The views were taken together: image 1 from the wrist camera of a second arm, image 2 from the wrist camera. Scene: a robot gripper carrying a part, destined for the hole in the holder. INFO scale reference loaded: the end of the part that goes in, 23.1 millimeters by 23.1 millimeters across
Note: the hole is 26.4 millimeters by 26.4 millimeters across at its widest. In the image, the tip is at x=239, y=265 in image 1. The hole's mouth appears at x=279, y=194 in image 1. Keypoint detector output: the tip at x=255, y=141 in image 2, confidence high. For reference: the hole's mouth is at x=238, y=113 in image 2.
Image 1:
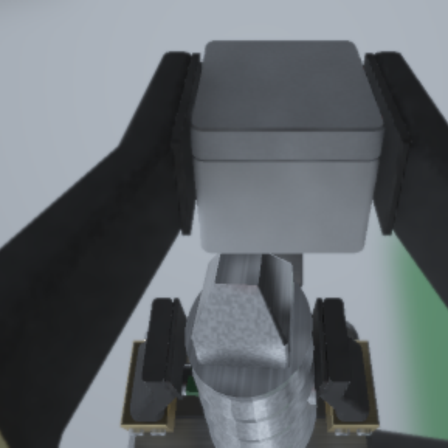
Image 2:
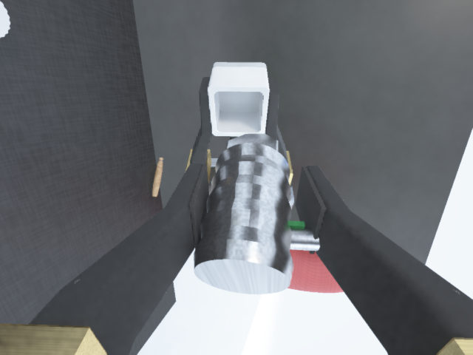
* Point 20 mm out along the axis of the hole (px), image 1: x=277, y=253
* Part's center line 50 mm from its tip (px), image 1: x=257, y=378
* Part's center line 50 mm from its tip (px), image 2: x=246, y=228
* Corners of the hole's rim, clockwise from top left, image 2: x=213, y=91, x=263, y=92, x=260, y=133, x=216, y=132
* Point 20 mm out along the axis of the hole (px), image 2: x=237, y=135
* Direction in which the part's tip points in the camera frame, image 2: [0.11, -0.76, 0.64]
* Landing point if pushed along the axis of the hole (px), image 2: x=254, y=118
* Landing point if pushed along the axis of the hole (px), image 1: x=237, y=204
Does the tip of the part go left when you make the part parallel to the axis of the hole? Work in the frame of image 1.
No
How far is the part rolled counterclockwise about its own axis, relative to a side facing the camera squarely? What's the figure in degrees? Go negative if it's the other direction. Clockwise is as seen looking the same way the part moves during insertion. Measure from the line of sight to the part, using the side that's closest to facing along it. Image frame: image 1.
16
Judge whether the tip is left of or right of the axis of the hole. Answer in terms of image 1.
Left
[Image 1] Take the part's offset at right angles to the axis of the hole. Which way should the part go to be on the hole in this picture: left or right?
right
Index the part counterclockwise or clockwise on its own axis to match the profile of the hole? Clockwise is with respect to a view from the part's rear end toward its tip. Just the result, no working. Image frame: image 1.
Clockwise
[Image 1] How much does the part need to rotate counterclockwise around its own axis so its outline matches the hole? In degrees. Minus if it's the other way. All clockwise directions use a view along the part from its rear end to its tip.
-6
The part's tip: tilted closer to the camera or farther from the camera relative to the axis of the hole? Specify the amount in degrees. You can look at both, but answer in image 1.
Farther, 1°
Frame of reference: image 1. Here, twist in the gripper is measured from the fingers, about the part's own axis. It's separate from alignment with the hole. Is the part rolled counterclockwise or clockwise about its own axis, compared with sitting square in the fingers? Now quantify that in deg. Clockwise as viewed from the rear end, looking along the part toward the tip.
Counterclockwise, 6°
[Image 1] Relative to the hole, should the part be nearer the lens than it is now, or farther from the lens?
Farther
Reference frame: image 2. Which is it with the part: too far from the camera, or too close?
Too far from the camera, 3.2 mm.
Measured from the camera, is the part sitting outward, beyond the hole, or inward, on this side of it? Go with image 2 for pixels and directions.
Outward
